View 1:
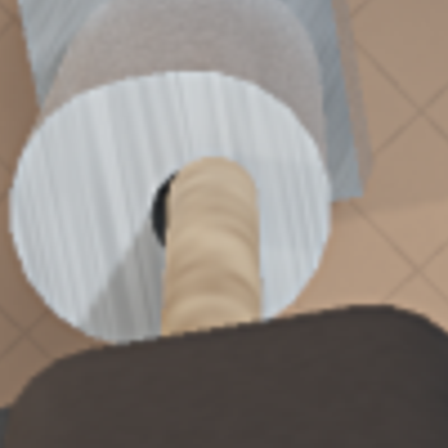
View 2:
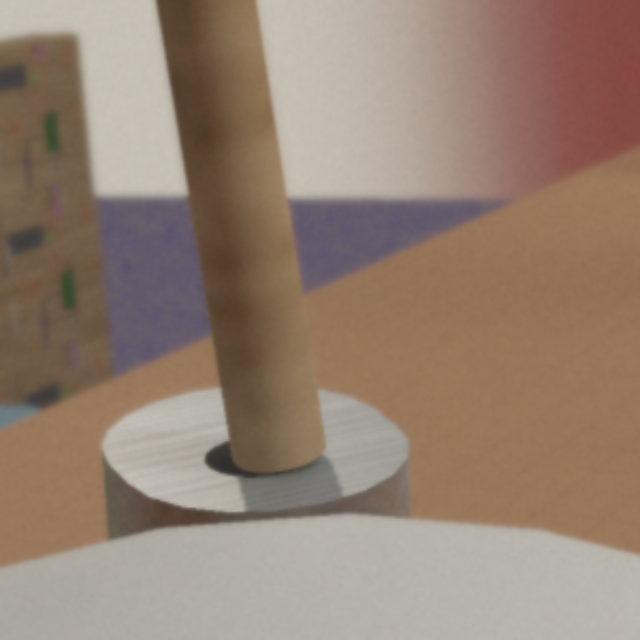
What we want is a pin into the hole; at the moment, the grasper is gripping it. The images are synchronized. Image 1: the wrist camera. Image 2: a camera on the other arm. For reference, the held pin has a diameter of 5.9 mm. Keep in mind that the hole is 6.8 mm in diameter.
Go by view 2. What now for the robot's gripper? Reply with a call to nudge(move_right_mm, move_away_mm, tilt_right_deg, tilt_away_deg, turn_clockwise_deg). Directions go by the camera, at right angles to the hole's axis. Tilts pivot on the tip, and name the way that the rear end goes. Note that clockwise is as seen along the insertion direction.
nudge(-1.3, 0.5, 6, 2, 0)
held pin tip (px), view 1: (213, 199)
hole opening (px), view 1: (201, 215)
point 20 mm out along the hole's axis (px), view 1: (192, 290)
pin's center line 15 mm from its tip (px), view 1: (212, 278)
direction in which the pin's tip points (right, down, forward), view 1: [-0.03, -0.44, 0.90]
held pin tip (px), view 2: (279, 450)
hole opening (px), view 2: (258, 456)
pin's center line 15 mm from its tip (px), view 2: (242, 225)
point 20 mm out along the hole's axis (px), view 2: (241, 146)
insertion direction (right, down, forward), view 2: [0.04, 0.97, 0.22]
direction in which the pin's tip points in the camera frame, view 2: [0.14, 0.95, 0.26]
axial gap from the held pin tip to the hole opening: 0.5 mm
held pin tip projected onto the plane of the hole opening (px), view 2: (279, 458)
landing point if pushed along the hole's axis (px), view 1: (213, 197)

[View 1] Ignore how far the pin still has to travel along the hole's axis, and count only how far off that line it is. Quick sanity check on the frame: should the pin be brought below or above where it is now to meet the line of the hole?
Below
